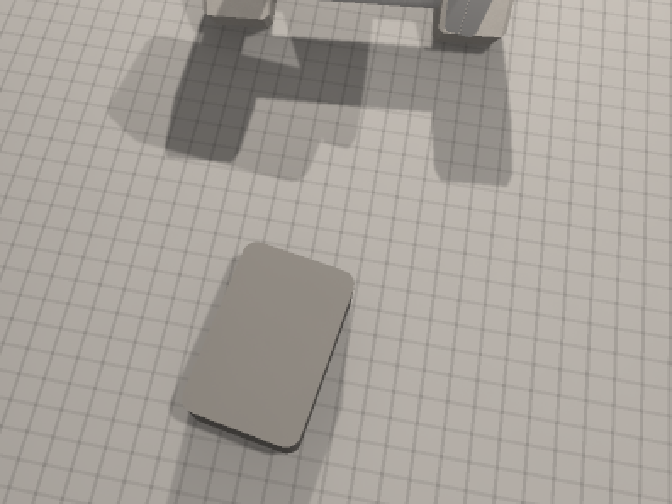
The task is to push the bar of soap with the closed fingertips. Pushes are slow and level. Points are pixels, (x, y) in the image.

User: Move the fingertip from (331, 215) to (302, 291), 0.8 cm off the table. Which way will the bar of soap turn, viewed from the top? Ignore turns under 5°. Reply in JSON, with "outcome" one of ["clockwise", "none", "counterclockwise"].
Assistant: {"outcome": "none"}
